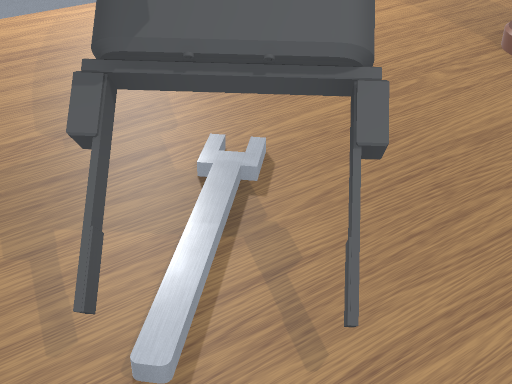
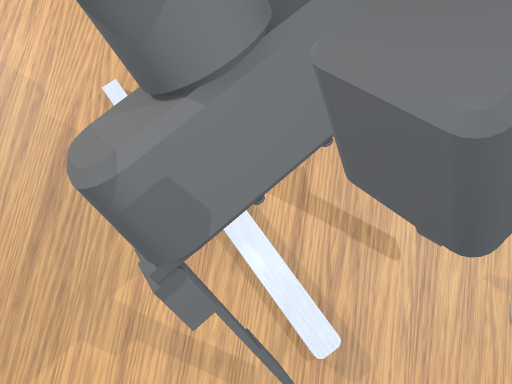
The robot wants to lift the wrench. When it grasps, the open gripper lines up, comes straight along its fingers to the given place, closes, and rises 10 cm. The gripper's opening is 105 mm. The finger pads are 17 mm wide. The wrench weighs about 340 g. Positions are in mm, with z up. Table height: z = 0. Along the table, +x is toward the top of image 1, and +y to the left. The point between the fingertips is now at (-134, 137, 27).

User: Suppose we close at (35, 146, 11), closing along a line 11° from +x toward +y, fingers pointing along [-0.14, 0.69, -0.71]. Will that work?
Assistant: No
